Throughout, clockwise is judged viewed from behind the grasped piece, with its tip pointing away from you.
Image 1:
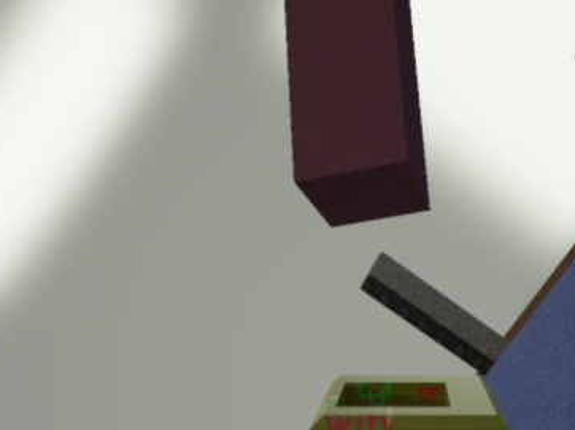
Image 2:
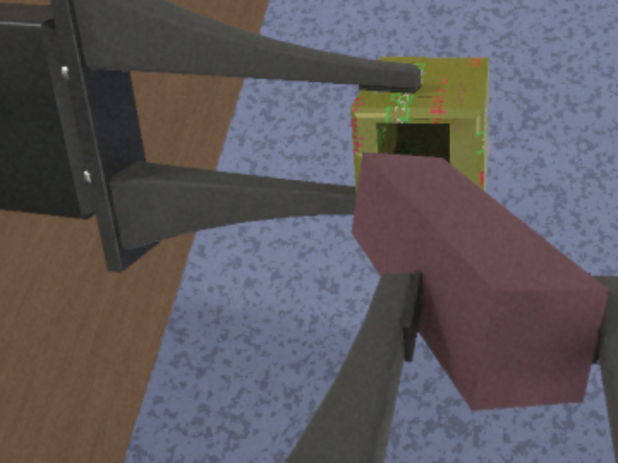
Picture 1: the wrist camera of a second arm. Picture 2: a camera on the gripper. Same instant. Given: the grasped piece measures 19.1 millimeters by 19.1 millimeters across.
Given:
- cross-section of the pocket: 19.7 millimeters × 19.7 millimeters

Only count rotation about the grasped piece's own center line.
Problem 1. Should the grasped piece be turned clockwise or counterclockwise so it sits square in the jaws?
counterclockwise
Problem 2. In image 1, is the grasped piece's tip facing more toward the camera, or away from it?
toward
